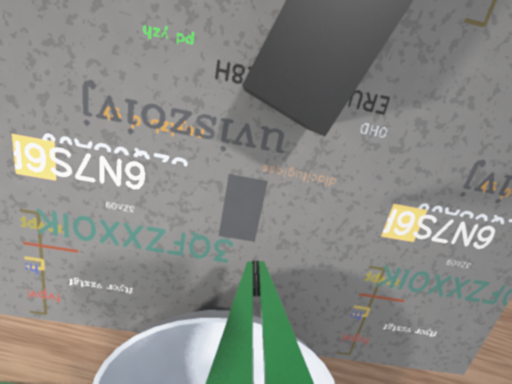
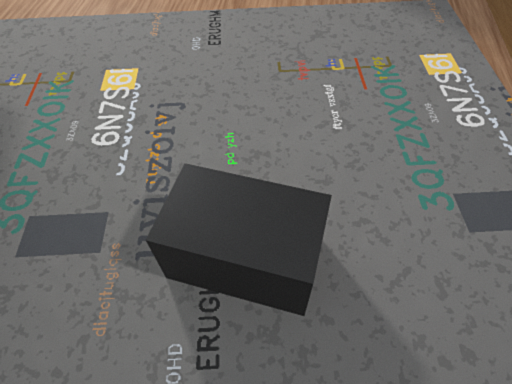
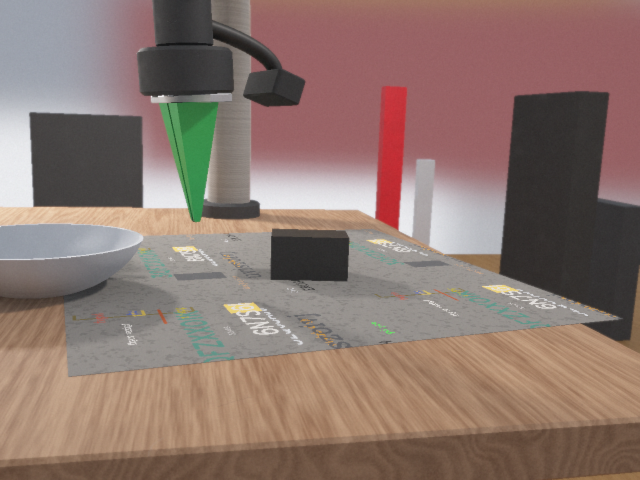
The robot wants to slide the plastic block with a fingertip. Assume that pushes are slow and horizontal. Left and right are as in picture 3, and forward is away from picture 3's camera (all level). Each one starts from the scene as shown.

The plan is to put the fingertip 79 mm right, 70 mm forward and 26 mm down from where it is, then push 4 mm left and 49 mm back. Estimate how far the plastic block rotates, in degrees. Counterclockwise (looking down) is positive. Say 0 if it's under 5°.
40

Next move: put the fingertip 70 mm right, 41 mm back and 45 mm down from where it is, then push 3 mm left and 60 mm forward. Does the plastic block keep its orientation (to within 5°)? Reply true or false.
false

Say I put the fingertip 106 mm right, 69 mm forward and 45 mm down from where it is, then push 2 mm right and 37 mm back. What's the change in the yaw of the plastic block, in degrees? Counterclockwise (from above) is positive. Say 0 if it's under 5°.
-28
